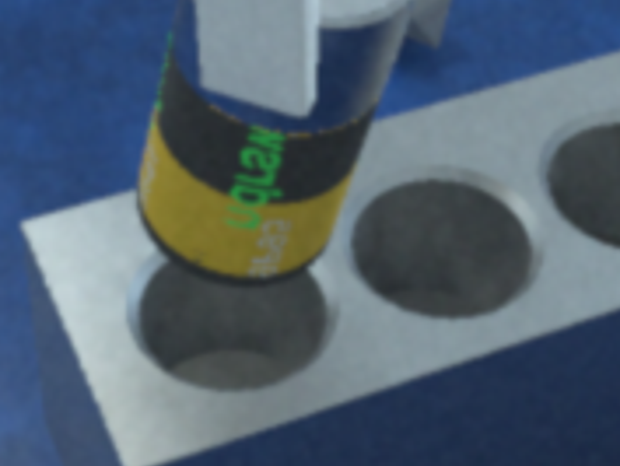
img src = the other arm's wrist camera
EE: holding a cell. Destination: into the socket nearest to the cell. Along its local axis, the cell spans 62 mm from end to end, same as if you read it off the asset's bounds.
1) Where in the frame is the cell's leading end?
(235, 208)

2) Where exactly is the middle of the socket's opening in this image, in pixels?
(232, 304)

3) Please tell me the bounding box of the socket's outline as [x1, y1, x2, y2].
[137, 232, 327, 382]

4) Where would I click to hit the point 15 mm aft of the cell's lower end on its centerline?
(252, 150)

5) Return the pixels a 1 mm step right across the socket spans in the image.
5.7

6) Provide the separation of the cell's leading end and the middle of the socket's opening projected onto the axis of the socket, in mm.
25.5

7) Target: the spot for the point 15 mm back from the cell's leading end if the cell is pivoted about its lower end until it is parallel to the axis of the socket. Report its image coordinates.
(236, 145)

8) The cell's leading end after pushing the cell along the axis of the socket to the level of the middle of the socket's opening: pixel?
(234, 304)

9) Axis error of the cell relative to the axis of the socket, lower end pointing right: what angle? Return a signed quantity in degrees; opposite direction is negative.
-10

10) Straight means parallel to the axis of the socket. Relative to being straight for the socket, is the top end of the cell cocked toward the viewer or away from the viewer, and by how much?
Toward the viewer, 3°

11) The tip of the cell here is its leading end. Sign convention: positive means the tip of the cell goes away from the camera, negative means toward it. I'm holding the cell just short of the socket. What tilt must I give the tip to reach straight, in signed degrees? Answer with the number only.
-3

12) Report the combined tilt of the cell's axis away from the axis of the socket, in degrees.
10
